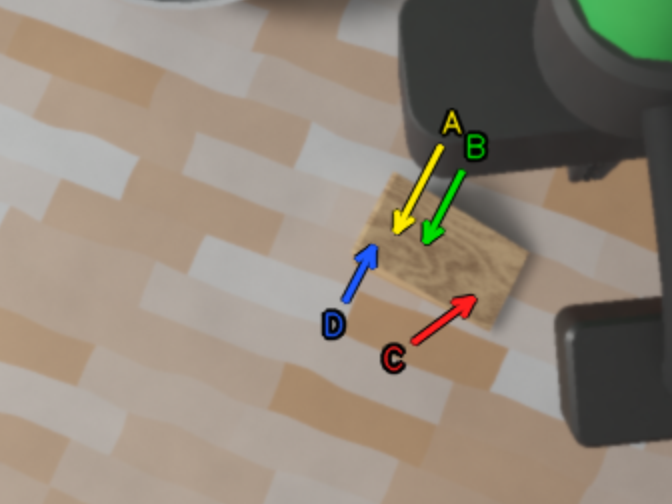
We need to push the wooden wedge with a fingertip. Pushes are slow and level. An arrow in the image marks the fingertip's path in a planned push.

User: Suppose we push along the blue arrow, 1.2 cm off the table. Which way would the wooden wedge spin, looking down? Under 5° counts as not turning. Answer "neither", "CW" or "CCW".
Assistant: CW
